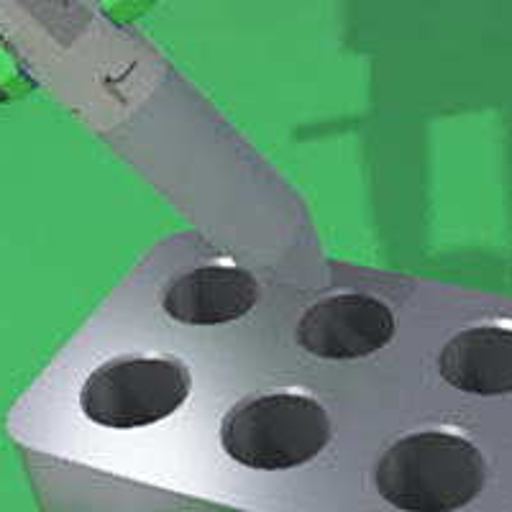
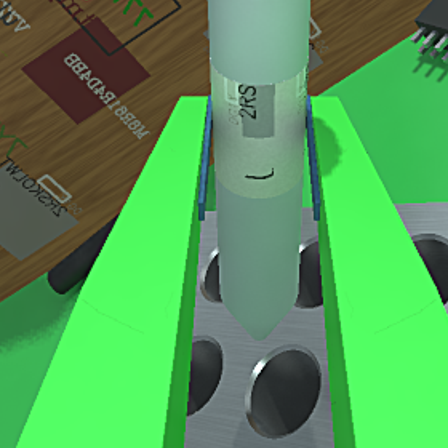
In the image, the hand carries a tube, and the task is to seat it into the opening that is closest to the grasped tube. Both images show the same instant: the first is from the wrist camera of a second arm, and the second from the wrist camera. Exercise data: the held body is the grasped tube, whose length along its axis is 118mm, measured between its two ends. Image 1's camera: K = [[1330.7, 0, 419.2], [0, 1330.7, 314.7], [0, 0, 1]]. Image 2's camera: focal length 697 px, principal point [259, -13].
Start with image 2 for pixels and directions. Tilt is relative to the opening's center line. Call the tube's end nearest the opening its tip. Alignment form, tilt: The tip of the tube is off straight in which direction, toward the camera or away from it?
The tip is off straight by 21° away from the camera.
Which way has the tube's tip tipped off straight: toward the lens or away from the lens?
Away from the lens, by 21°.
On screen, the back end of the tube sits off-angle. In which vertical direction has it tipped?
Up
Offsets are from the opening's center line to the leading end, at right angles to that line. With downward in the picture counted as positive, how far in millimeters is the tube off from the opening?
-6 mm
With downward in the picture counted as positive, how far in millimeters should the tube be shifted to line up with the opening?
+6 mm
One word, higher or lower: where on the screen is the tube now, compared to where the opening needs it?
higher
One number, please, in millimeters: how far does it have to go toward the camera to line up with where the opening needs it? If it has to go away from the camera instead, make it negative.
+3 mm
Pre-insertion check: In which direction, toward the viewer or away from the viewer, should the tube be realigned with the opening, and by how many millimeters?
Toward the viewer, 3 mm
